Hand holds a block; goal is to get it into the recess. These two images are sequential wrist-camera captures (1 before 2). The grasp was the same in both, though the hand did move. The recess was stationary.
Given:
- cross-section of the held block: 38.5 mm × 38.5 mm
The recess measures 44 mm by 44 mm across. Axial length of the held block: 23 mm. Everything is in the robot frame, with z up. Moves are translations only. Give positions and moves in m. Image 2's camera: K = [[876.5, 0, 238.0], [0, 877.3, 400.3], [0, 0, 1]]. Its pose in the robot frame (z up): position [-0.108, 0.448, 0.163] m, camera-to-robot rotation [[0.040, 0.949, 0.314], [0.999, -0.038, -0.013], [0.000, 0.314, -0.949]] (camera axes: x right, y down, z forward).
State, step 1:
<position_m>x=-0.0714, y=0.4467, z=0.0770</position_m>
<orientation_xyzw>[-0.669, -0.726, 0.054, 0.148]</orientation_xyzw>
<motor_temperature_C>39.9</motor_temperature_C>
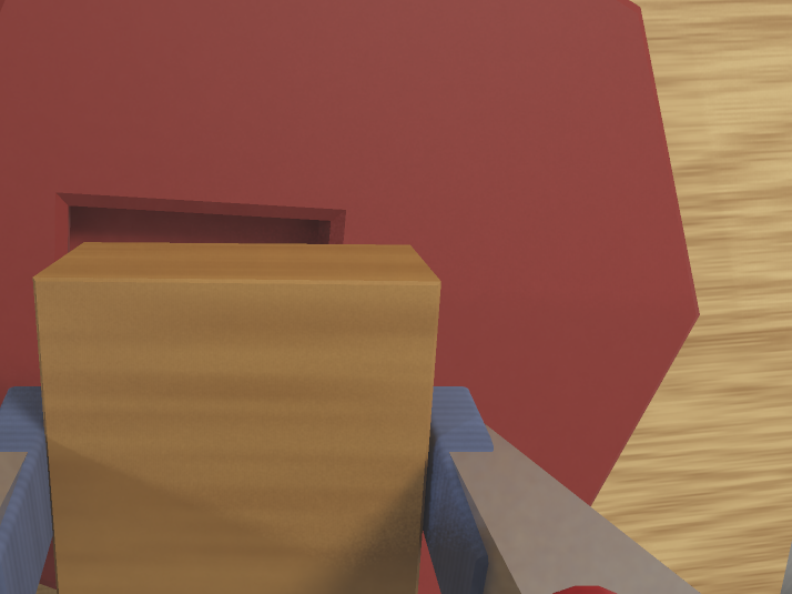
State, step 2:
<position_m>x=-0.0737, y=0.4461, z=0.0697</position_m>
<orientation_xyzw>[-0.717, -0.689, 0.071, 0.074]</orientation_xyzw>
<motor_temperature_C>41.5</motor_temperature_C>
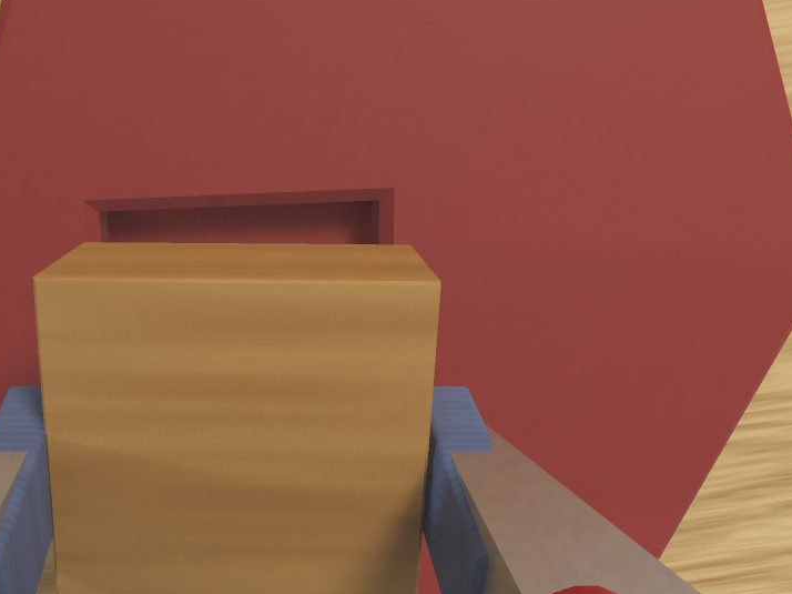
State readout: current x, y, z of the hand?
x=-0.0737, y=0.4461, z=0.0697
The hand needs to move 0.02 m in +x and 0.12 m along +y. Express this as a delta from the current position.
x=0.0200, y=0.1200, z=0.0000
